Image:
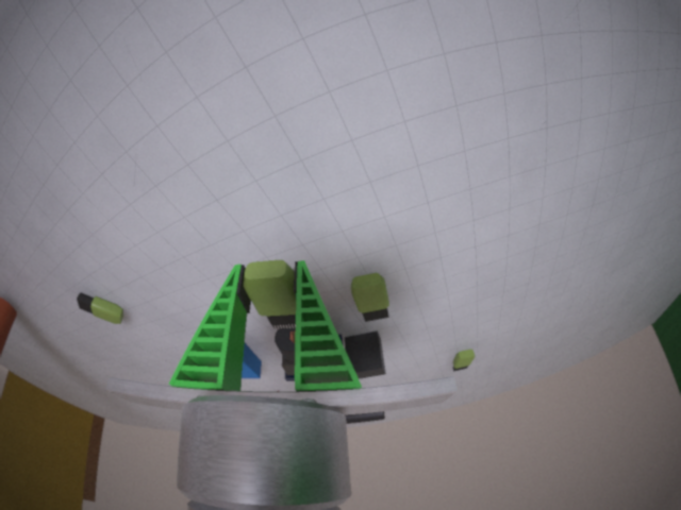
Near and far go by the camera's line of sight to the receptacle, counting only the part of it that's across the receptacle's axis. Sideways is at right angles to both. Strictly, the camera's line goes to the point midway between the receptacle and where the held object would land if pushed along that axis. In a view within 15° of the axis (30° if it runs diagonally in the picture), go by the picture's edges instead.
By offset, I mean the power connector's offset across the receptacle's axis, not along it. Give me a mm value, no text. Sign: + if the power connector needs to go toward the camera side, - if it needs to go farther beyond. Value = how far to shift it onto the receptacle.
-11.2
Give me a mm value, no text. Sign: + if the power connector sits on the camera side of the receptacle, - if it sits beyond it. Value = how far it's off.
11.2
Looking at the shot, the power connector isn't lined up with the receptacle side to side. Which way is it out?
Left
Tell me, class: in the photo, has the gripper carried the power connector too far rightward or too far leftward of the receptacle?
It has carried it too far leftward.
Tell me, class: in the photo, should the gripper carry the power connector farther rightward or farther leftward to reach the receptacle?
It should carry it farther rightward.
